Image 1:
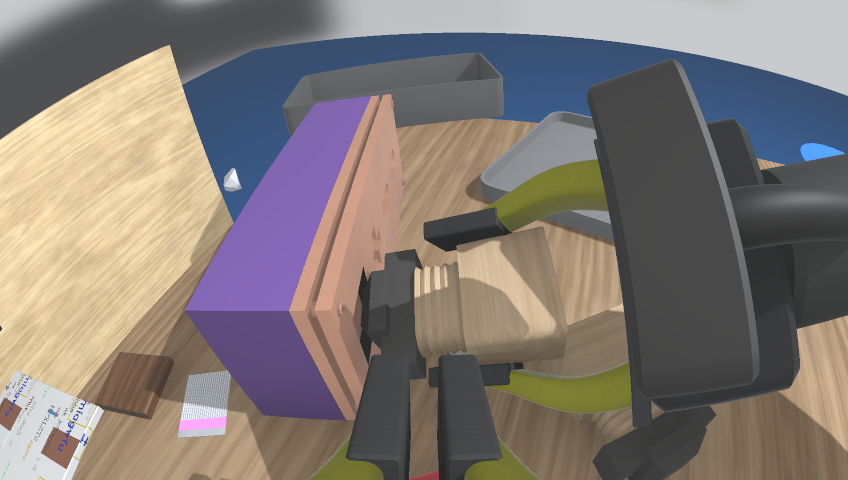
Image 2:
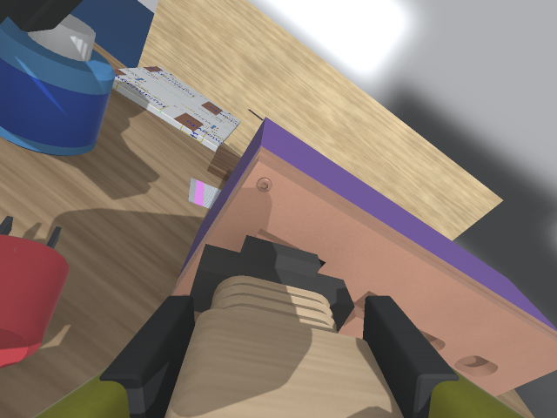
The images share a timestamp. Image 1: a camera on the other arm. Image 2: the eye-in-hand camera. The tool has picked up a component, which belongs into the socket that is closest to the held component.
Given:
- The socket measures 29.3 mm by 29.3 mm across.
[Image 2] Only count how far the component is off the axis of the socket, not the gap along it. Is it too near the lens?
Yes
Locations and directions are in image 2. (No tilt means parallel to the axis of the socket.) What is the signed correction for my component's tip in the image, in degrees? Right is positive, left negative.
4°
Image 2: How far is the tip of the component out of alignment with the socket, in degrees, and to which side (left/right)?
4 degrees, left
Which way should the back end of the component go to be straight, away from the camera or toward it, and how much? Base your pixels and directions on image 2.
Away from the camera, 6 degrees.
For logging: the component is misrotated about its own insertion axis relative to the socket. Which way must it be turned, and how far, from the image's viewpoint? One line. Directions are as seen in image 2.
clockwise 13 degrees
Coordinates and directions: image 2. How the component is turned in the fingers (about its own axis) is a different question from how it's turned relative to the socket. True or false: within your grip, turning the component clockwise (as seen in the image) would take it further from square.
True
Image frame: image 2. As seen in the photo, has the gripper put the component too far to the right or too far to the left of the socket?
It has put it too far to the left.
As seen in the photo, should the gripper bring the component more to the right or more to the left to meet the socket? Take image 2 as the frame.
It should bring it more to the right.
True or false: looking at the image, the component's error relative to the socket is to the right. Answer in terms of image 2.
False
